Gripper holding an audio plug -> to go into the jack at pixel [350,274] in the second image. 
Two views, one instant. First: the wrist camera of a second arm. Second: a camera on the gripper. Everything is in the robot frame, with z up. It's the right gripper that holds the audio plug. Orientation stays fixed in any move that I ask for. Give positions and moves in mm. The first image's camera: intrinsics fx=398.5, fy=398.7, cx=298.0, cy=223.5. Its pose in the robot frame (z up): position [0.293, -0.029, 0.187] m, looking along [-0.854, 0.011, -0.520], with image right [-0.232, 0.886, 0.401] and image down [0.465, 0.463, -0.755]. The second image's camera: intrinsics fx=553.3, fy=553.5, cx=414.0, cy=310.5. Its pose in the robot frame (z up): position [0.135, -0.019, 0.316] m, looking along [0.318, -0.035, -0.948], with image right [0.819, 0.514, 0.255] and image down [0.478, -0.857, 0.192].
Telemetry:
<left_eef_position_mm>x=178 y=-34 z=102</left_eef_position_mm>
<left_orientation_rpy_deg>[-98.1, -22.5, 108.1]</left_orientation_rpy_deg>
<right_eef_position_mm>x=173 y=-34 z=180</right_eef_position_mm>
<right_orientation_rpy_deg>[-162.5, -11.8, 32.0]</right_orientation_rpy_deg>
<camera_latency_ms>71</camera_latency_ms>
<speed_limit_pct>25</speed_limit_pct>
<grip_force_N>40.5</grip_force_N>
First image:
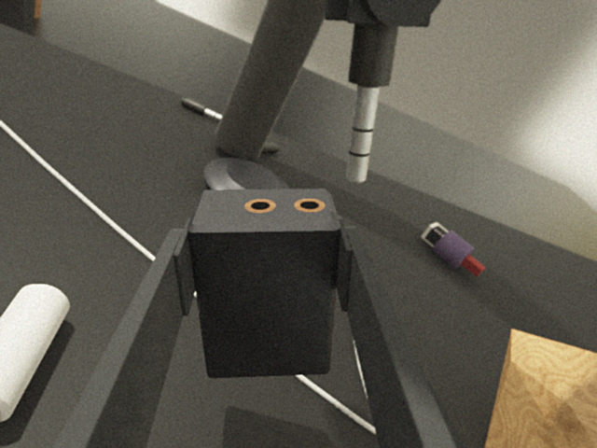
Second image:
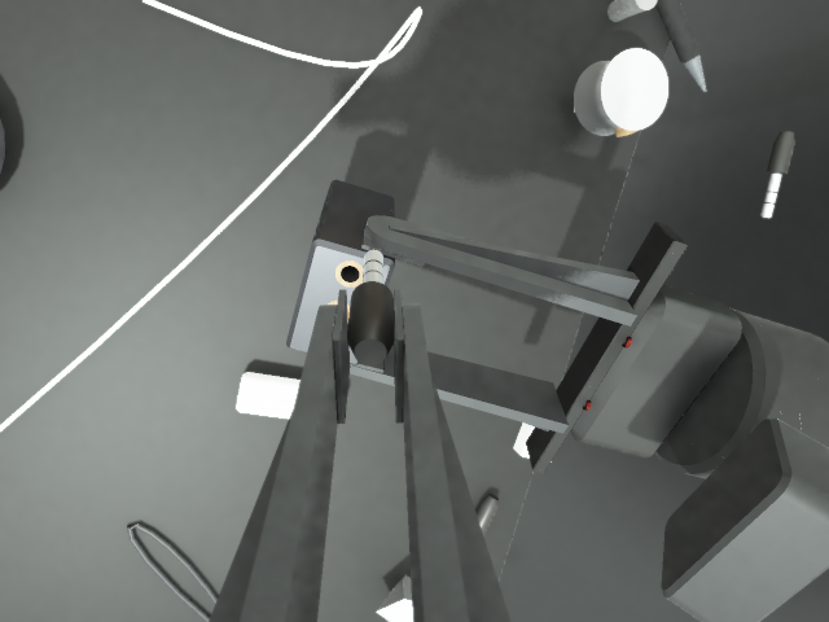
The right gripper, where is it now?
x=173 y=-34 z=180
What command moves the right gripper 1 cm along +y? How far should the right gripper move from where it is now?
x=0 y=10 z=0
